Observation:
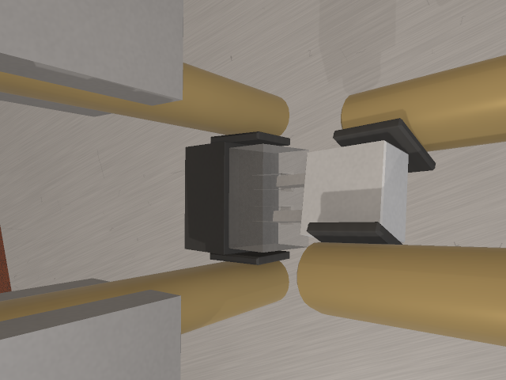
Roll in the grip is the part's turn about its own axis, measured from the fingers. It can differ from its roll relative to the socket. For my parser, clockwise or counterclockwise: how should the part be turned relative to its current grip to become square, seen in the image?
clockwise
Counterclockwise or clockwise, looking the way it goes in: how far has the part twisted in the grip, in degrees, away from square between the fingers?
counterclockwise, 16 degrees
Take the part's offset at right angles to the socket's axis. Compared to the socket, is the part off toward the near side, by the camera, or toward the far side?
Toward the near side, 5.6 mm.
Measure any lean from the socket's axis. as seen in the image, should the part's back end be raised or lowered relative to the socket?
it should be lowered.
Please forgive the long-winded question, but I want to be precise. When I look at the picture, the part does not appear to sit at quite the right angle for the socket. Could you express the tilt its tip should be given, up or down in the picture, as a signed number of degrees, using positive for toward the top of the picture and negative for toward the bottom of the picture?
+3°
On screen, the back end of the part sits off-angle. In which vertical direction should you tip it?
Down
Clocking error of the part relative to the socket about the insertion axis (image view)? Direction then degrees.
CW 11 deg
